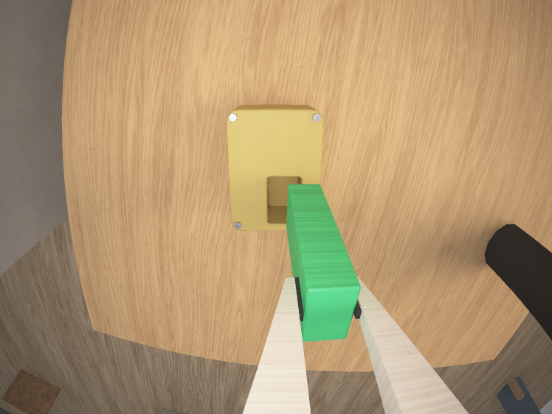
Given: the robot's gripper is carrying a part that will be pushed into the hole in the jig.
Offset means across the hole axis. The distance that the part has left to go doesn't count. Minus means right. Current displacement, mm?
-14 mm
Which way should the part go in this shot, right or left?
It should go left.
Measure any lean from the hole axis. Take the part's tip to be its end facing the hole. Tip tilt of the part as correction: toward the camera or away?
As correction, the tip should be tilted 5° away from the camera.
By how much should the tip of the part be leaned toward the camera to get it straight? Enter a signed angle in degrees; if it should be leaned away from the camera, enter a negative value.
-5°
